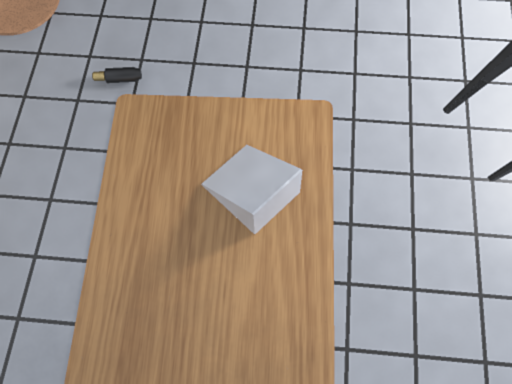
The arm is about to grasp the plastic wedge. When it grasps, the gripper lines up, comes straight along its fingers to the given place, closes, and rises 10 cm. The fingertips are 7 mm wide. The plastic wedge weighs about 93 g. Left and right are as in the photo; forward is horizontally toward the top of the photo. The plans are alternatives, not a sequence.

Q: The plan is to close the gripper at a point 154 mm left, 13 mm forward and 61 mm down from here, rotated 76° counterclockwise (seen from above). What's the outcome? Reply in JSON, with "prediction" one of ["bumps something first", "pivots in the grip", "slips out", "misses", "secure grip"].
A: {"prediction": "slips out"}

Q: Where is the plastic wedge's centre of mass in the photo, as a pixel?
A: [258, 188]

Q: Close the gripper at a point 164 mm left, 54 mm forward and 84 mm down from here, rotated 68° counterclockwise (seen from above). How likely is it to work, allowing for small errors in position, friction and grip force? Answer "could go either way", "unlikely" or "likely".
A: unlikely

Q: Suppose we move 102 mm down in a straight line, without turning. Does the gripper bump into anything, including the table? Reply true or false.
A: true
